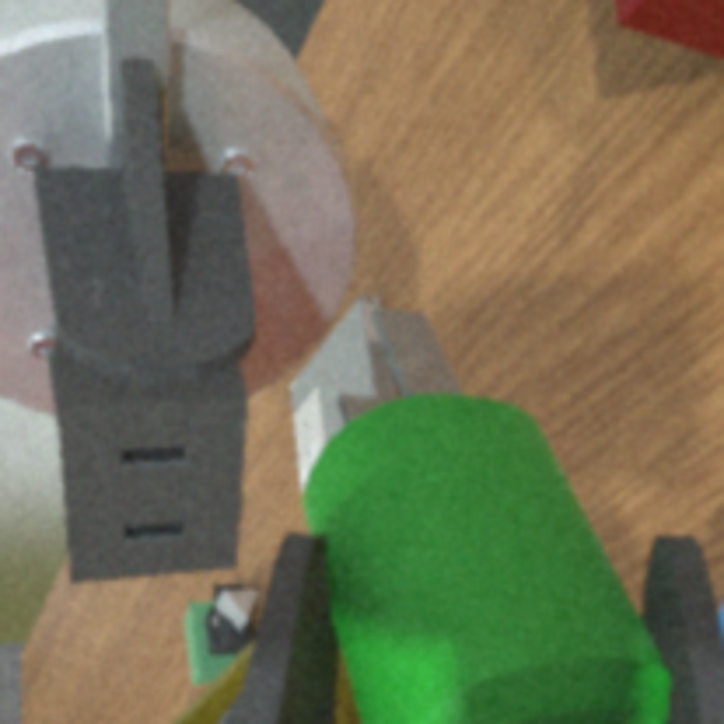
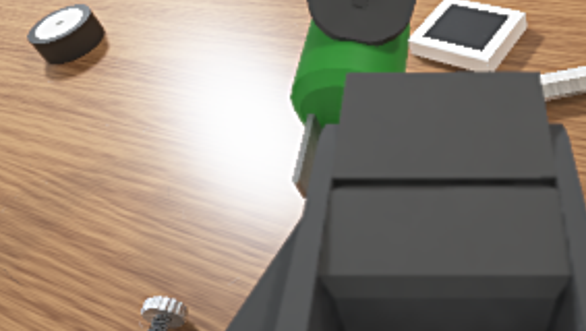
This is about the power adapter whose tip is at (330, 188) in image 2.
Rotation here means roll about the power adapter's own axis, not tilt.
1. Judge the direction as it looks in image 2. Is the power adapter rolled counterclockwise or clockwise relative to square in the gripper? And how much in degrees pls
Counterclockwise, 23.3°

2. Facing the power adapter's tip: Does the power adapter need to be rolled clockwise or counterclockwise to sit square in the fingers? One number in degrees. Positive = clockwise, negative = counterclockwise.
23.3
